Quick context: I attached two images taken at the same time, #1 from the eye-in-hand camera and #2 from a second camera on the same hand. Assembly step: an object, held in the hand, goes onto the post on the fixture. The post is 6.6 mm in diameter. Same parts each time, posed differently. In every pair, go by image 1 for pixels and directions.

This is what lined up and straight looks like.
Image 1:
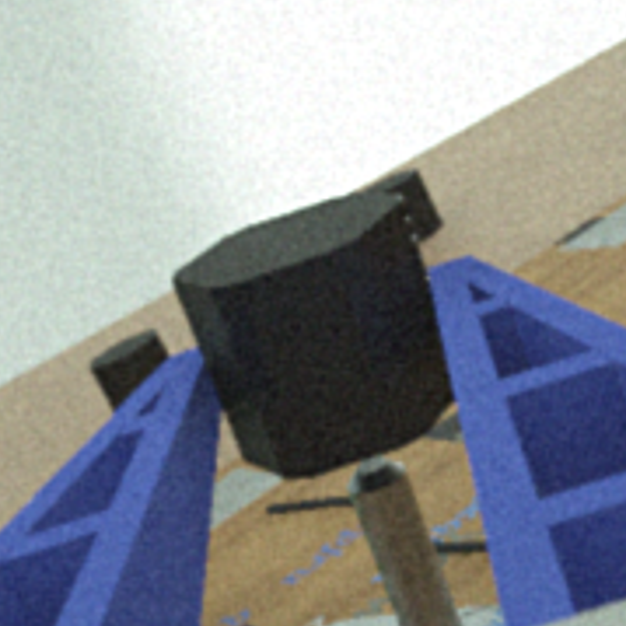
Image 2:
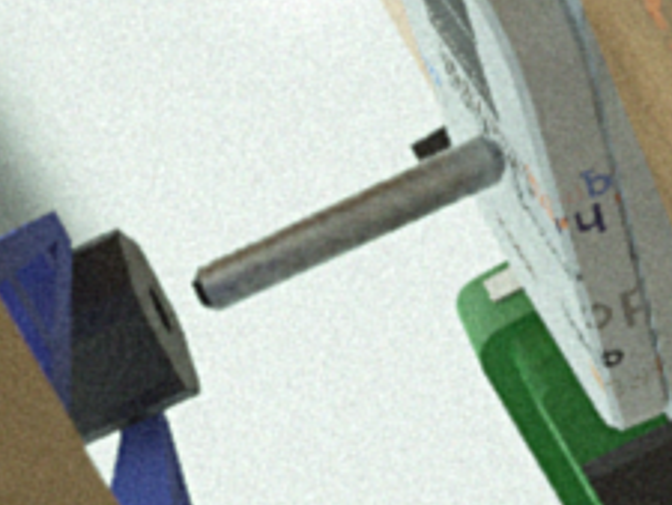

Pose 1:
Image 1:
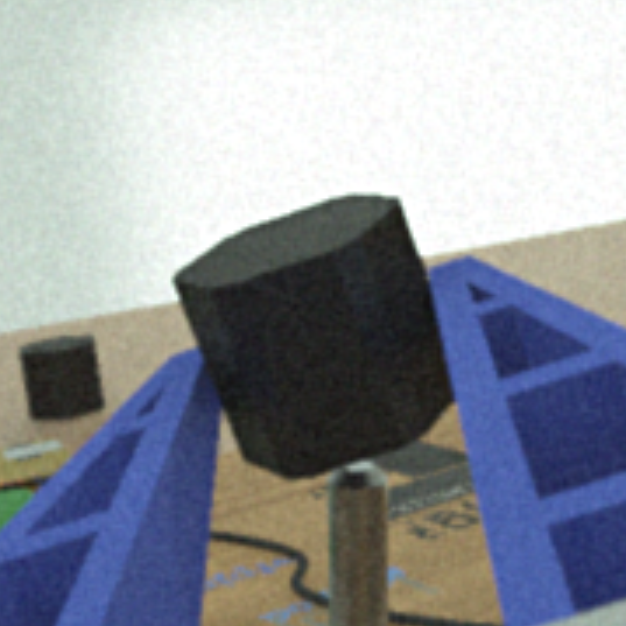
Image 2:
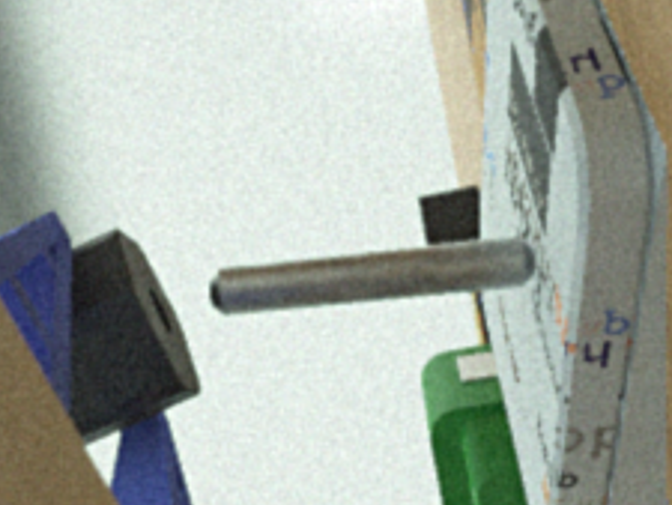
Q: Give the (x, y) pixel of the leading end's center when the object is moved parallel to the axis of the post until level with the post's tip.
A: (355, 478)
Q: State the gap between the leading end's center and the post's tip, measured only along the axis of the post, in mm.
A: 6 mm

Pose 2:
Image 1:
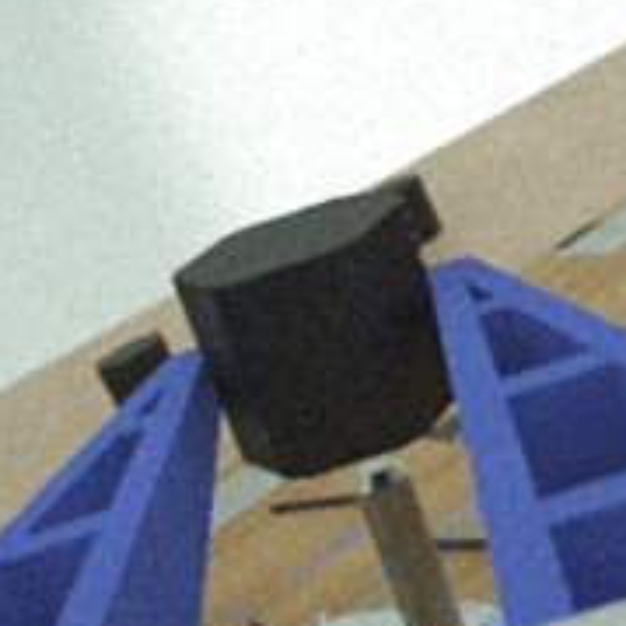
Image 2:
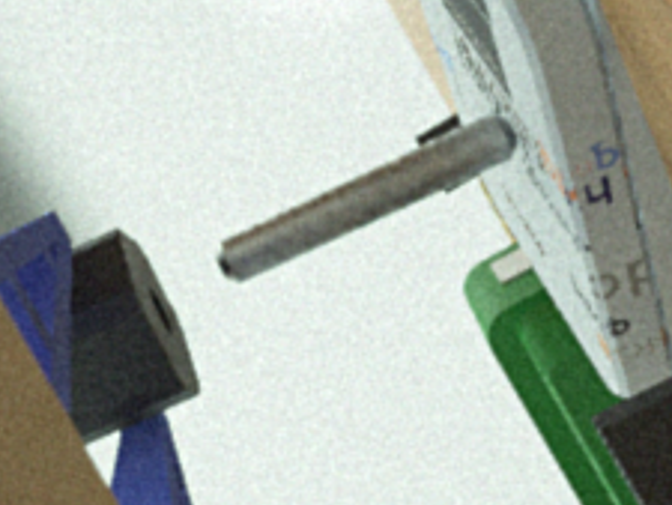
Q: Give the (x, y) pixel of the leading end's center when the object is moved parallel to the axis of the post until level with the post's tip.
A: (381, 493)
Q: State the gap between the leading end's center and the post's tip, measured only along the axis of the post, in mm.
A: 9 mm
